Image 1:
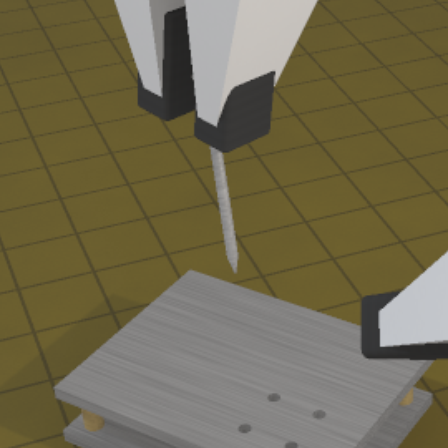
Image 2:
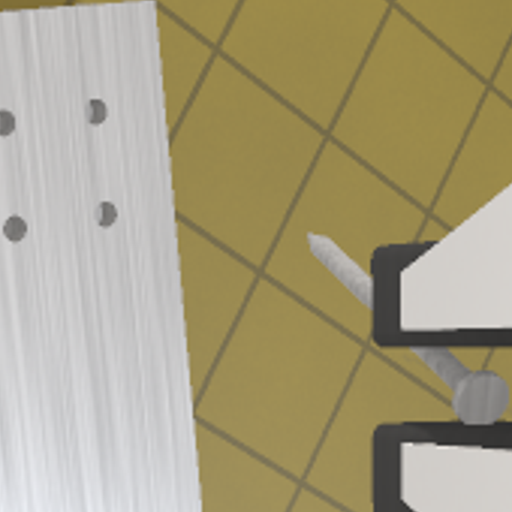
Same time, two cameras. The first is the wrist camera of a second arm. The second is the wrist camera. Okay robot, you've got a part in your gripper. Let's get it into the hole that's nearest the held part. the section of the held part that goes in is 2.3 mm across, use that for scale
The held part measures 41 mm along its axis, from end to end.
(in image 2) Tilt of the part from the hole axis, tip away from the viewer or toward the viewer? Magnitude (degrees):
11° away
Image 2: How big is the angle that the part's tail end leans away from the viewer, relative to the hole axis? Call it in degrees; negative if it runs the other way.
-11
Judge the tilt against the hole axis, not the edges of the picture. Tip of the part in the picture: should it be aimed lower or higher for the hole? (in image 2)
lower
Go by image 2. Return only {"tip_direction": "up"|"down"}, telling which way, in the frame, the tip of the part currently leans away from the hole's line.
{"tip_direction": "up"}
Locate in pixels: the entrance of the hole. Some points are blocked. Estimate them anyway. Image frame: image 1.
(244,428)
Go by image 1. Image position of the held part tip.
(235,272)
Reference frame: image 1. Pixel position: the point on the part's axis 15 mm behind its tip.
(224,201)
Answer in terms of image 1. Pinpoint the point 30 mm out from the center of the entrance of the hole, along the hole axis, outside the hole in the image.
(235,324)
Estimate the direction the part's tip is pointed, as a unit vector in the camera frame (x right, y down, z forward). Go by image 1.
[0.12, 0.94, 0.32]
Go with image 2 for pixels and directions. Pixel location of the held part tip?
(308,234)
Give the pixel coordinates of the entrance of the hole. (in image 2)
(105,214)
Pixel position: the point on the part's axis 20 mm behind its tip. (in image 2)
(387,309)
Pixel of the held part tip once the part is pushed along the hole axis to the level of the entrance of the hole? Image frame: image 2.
(97,214)
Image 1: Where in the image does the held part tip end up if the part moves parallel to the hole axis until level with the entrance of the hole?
(248,425)
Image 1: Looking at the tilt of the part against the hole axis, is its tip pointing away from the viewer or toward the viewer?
Toward
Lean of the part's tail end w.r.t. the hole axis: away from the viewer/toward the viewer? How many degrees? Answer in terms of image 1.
21° away
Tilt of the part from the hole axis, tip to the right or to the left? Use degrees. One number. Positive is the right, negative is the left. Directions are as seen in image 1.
4
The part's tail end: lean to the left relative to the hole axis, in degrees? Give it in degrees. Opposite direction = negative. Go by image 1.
4
